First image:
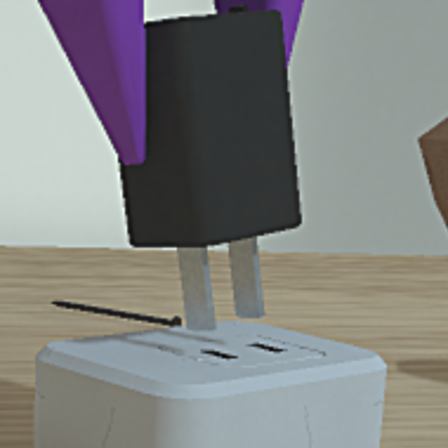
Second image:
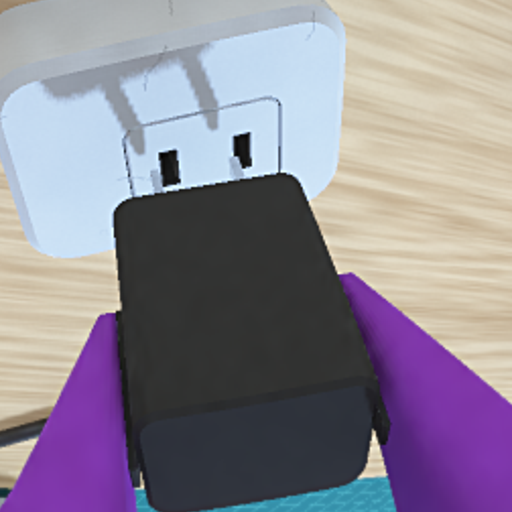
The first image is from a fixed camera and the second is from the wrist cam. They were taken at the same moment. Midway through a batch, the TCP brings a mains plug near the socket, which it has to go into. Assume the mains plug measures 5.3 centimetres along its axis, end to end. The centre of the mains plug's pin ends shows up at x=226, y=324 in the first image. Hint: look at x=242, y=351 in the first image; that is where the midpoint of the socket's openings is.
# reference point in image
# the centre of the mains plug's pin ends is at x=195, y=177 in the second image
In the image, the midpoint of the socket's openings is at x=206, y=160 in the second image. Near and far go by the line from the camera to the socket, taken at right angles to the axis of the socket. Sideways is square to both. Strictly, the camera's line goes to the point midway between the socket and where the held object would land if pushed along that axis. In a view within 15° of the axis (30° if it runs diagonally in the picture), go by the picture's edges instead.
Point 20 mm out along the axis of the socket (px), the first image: x=249, y=242
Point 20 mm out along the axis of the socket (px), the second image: x=241, y=247
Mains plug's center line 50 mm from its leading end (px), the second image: x=254, y=433
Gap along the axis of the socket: 5.0 mm
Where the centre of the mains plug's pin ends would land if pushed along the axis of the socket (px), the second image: x=187, y=157
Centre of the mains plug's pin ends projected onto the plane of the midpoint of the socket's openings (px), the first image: x=225, y=351

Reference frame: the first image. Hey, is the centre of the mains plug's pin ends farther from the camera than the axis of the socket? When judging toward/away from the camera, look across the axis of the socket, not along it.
No

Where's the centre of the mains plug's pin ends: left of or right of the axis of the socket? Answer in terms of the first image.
Left

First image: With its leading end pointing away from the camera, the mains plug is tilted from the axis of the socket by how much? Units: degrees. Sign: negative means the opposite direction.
-1

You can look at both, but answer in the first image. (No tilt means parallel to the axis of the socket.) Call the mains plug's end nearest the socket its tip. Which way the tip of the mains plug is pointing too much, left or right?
It points too much to the right.

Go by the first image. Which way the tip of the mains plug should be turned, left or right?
It should be turned to the left.

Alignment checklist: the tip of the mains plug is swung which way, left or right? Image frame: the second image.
right

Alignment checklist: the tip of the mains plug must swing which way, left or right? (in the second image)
left
